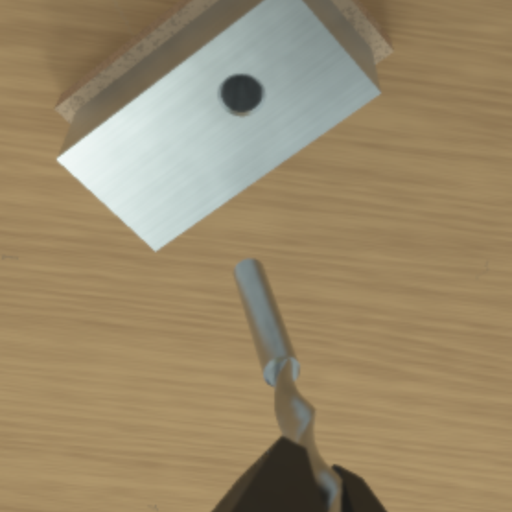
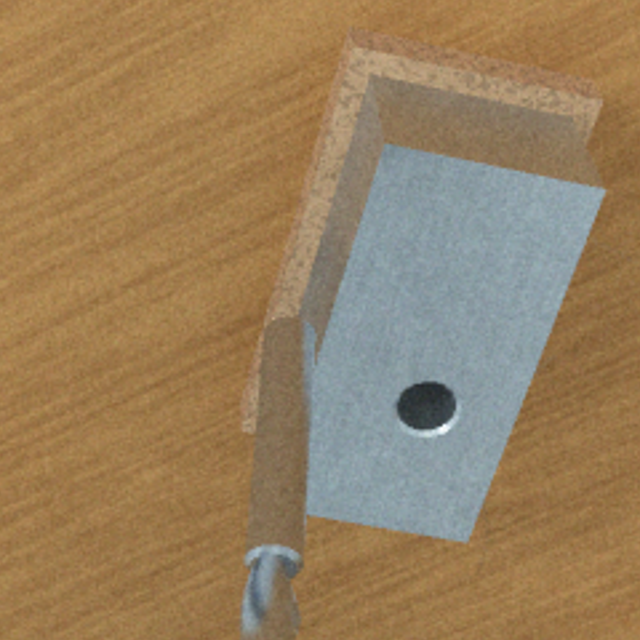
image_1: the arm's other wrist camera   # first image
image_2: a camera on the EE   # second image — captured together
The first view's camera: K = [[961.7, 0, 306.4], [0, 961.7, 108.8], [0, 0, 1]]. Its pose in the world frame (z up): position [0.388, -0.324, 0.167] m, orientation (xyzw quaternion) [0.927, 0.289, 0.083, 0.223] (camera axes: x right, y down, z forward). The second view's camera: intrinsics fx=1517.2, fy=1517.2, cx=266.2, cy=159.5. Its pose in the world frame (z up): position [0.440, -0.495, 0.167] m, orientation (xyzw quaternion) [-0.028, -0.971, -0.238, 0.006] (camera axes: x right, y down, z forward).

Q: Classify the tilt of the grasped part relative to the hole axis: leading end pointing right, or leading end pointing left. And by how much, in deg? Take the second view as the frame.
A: right, 7°

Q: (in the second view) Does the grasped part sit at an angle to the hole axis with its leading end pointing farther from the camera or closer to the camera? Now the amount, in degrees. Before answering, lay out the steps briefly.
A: Leading end at [290, 330]
30 mm back along its center line: [272, 580]
If it were straight, that would be at [303, 529]
The difference has a component of 52.7 px farther from the camera
At about 8.94 px/mm, that's 52.7 / 8.94 = 5.9 mm
Its back end leans asin(5.9 / 30) = 11° that way, so its leading end points closer to the camera
Final answer: closer, 11°

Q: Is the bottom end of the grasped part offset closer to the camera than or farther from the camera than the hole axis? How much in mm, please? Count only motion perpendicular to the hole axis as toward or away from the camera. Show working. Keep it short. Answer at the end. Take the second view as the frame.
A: The second view: leading end at [290, 330], hole at [427, 409]
The first view: leading end at [248, 270], hole at [241, 95]
Let g be the gap along the axis, d the offset away from the second view's camera, and s the offset to the right in the second view
s ≈ -13.6 mm
In the second view it looks -10.3 mm out along the axis: 0.61 g + 0.79 d + 0.05 s = -10.3
In the first view it looks 29.0 mm out along the axis: 0.45 g - 0.82 d - 0.36 s = 29.0
Solving: g = 13.0 mm, d = -22.2 mm
Final answer: closer, 22.2 mm
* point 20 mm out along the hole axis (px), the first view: [236, 156]
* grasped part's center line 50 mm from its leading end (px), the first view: [318, 481]
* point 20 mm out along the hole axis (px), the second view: [449, 525]
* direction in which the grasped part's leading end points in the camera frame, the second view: [0.06, -0.64, 0.77]
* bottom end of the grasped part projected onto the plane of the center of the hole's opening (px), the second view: [285, 263]
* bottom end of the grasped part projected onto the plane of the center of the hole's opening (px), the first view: [250, 225]

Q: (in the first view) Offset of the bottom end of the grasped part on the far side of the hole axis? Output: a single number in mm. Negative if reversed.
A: +25.9
